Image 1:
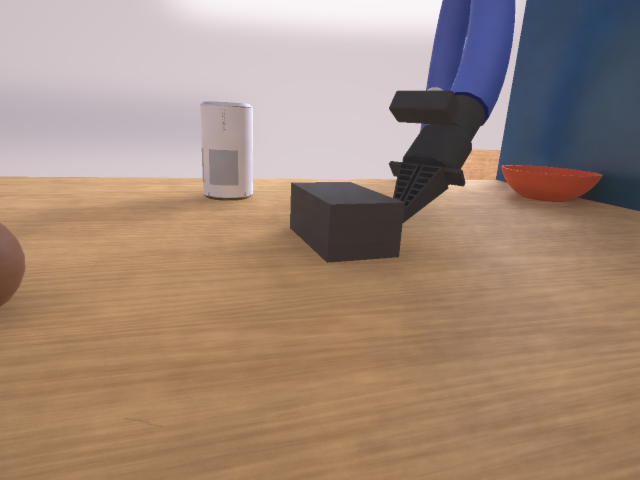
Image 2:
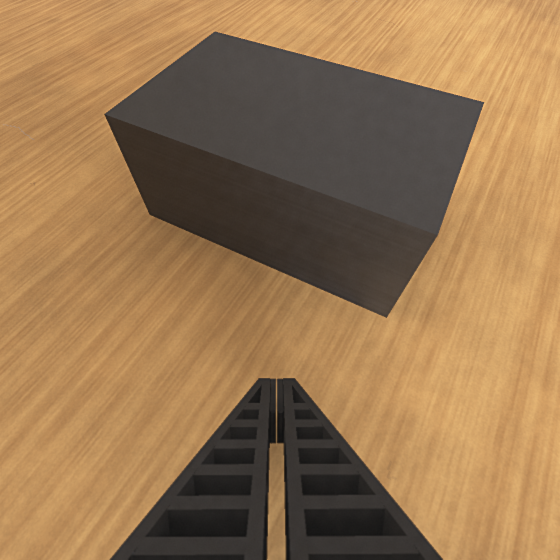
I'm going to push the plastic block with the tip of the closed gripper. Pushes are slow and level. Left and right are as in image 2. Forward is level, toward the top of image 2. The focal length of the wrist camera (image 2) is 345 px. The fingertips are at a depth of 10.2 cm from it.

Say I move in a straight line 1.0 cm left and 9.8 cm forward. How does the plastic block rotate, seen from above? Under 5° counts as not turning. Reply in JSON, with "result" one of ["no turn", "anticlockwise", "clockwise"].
{"result": "clockwise"}

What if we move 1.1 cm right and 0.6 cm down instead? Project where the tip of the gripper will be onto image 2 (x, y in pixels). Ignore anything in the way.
(311, 397)

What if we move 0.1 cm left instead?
(273, 392)
